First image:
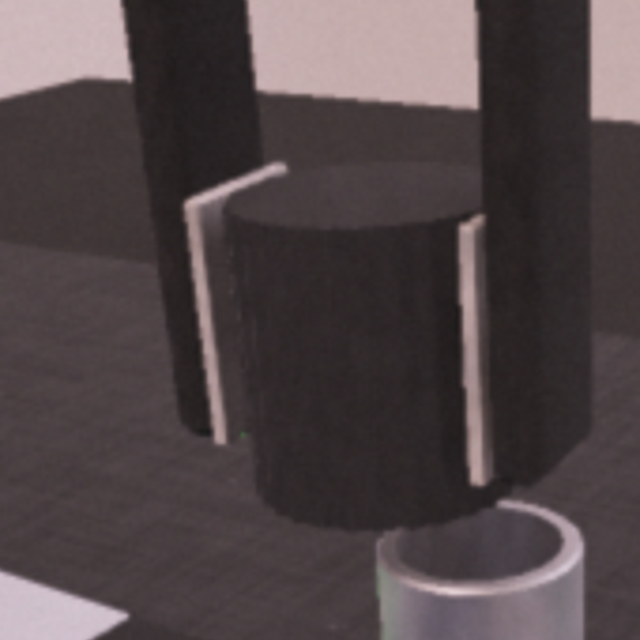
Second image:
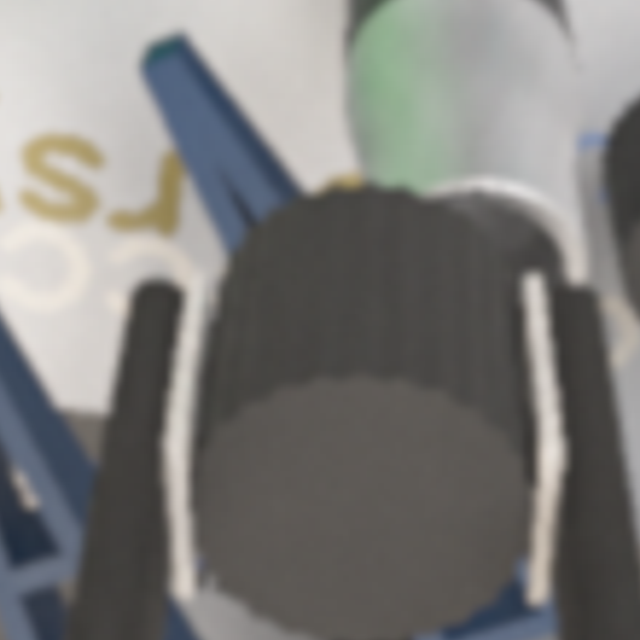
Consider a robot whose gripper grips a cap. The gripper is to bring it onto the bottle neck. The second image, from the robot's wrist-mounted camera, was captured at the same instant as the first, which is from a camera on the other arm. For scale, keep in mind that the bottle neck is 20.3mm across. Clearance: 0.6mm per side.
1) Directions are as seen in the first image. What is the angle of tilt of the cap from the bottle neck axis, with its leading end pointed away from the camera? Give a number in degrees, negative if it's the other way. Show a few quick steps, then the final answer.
If it were straight, the cap would be seen about 66° from end-on
It's seen about 67° from end-on
Its rear end leans 67 - 66 = 1° away from the camera, so its leading end points toward the camera
Answer: -1

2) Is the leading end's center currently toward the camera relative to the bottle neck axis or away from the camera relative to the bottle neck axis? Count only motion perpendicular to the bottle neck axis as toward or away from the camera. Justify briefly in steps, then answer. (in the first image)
The first image: leading end at x=390, y=476, bottle neck at x=479, y=542
The second image: leading end at x=367, y=313, bottle neck at x=475, y=281
Let g be the gap along the axis, d the offset away from the first image's camera, and s the offset to the right in the first image
s ≈ -8.3 mm
In the first image it looks 6.9 mm out along the axis: 0.9 g + 0.44 d + 0.01 s = 6.9
In the second image it looks 2.1 mm out along the axis: 0.56 g - 0.77 d - 0.32 s = 2.1
Solving: g = 5.5 mm, d = 4.7 mm
Answer: Away

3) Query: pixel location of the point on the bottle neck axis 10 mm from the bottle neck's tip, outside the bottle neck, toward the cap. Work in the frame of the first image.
x=475, y=447

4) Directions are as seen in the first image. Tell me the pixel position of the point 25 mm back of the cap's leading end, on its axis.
x=371, y=223

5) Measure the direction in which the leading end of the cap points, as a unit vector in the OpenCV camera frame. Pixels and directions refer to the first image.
[0.04, 0.89, 0.46]

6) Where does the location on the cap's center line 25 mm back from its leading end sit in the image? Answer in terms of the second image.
x=360, y=495

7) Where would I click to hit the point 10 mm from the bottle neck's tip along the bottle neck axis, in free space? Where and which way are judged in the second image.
x=480, y=346

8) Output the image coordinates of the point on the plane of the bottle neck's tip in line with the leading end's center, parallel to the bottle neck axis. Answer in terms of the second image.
x=367, y=278

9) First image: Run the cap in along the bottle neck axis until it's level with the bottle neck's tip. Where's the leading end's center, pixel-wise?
x=394, y=526
